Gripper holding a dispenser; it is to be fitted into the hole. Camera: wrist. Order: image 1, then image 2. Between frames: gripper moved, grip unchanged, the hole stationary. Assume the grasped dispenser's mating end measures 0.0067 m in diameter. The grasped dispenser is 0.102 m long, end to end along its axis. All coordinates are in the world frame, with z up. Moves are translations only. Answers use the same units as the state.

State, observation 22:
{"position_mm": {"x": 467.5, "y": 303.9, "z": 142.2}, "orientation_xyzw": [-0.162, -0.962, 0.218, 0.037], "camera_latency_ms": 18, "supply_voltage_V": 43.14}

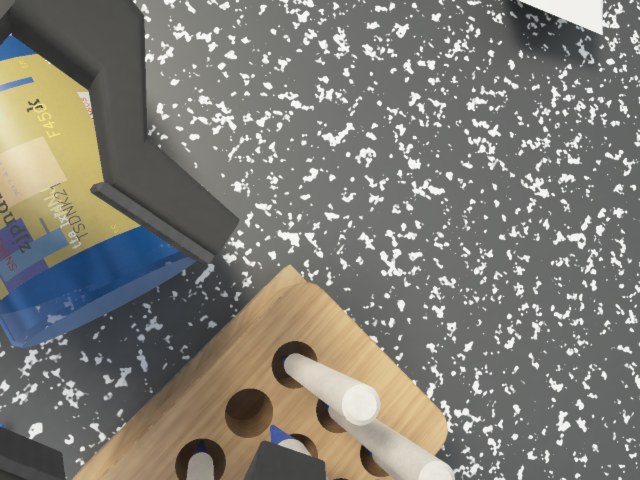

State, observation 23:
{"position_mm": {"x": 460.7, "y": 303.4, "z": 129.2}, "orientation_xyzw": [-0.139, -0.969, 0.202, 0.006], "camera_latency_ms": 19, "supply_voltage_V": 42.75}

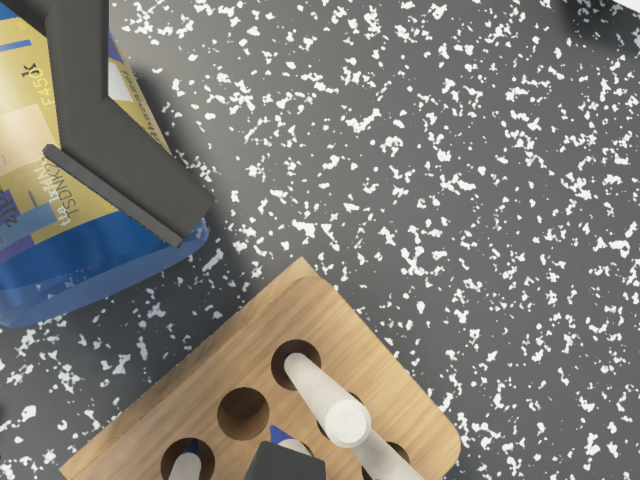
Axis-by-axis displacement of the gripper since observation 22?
{"x": -6.8, "y": -0.5, "z": -13.0}
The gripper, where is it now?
{"x": 460.7, "y": 303.4, "z": 129.2}
